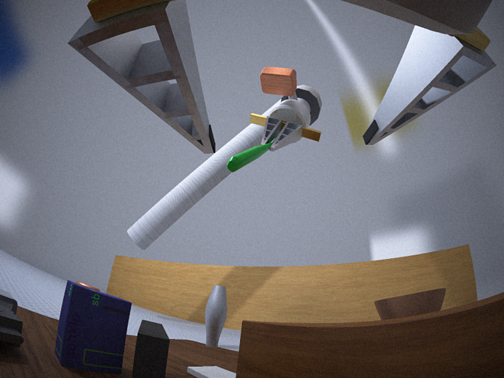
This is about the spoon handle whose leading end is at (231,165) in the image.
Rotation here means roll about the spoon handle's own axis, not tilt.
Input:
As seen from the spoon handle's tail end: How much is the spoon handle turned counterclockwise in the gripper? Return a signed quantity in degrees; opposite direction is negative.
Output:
17
